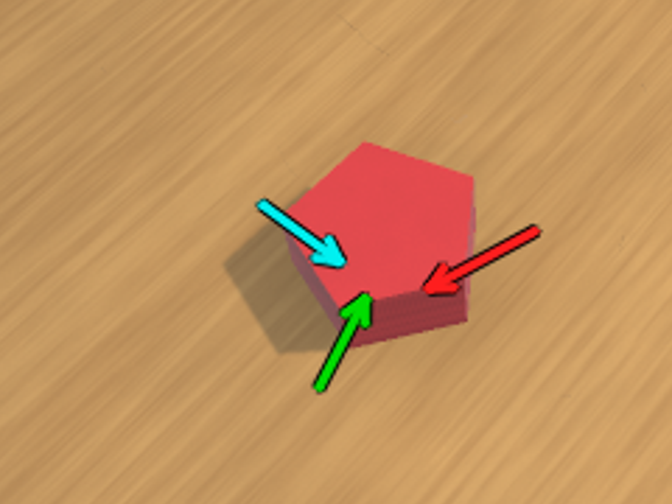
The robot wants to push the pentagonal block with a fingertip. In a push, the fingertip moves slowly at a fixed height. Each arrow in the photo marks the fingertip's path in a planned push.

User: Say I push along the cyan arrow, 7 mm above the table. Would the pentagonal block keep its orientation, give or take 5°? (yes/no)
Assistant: no
